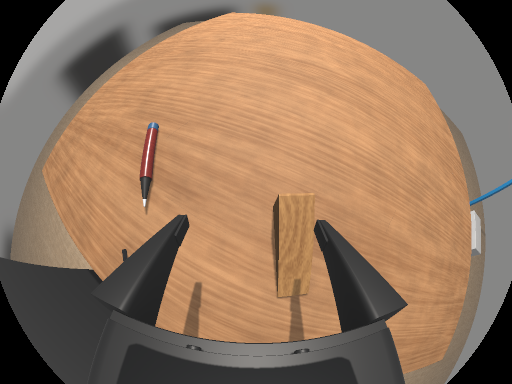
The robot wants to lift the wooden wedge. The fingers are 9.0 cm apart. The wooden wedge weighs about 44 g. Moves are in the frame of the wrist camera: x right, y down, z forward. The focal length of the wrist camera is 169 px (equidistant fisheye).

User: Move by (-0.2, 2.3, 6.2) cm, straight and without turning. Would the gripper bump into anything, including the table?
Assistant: Yes
